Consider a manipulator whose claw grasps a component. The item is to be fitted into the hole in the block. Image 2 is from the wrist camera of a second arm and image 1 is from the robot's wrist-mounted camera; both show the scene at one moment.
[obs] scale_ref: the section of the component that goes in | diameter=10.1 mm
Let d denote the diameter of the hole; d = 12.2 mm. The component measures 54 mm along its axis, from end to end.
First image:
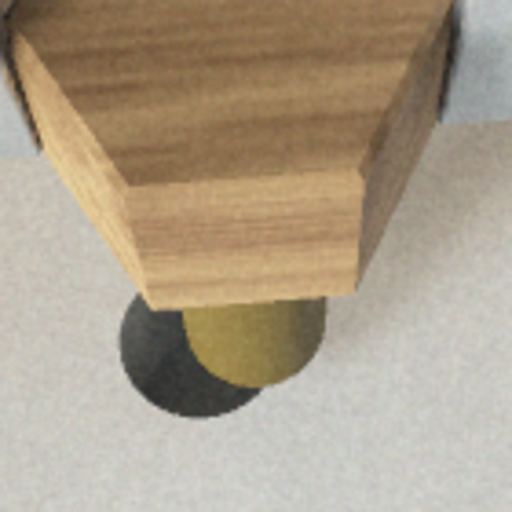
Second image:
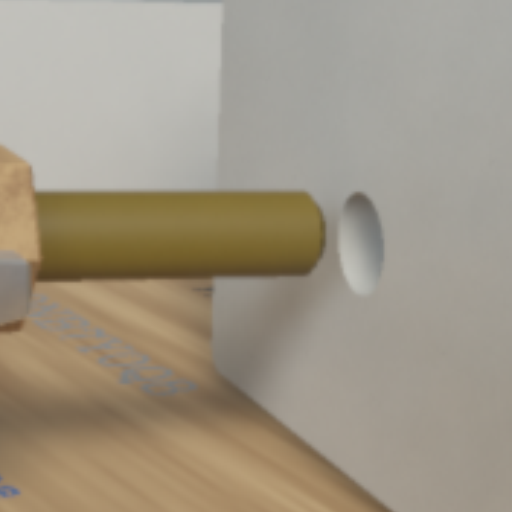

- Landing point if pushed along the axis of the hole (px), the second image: (345, 231)
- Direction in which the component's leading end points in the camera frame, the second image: [0.88, -0.02, 0.47]
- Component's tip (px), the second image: (312, 233)
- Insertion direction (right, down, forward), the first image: [0.06, 0.40, 0.92]
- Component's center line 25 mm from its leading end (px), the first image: (246, 209)
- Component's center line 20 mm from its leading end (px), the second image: (151, 235)
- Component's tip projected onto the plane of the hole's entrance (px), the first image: (257, 342)

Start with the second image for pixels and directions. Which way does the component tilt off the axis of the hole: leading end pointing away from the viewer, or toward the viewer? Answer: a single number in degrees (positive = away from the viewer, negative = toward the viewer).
1
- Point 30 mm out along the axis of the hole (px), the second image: (114, 260)

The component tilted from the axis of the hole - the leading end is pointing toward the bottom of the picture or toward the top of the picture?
Down
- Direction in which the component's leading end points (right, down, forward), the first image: [0.06, 0.35, 0.94]
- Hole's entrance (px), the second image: (360, 244)
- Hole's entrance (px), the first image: (200, 340)
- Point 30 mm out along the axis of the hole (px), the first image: (174, 181)
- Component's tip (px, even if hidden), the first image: (256, 324)

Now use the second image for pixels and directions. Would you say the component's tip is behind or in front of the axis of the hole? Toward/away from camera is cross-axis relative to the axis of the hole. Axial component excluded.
Behind

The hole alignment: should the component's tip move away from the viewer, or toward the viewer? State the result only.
Toward
